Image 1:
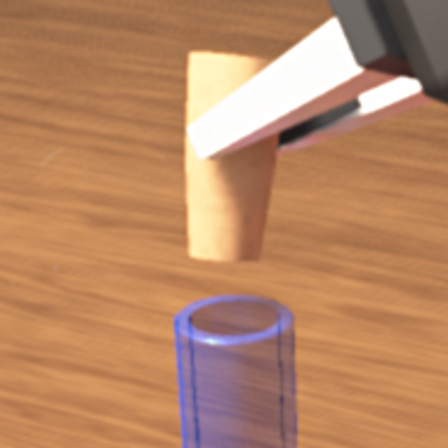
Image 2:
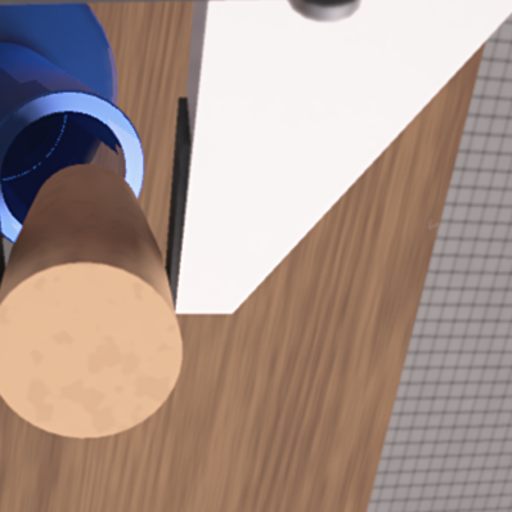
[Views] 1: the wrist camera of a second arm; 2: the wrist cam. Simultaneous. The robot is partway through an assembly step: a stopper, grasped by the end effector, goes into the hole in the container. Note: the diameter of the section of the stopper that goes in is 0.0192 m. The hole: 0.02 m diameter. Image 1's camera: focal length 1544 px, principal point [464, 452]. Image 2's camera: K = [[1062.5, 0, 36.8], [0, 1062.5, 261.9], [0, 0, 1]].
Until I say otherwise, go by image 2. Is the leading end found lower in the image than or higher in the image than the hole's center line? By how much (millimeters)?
1.9 mm lower

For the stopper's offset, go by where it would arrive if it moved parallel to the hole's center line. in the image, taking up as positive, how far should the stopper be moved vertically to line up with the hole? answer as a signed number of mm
+1.9 mm

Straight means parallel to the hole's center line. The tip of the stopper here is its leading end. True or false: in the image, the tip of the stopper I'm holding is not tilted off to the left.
True

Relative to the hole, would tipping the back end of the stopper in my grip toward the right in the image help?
Yes

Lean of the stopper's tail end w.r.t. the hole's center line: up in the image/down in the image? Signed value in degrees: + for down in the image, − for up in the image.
1.2

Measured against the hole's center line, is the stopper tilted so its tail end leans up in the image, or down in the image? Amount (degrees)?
1.2° down
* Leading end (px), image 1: [224, 258]
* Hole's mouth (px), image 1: [234, 317]
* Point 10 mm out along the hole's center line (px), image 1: [232, 275]
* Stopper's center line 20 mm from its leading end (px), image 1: [230, 165]
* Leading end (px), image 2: [86, 215]
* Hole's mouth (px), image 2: [64, 175]
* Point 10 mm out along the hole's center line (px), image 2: [83, 194]
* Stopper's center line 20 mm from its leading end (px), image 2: [85, 270]
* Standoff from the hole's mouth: 13.5 mm
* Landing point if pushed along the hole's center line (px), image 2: [59, 188]
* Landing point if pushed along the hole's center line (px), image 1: [227, 315]
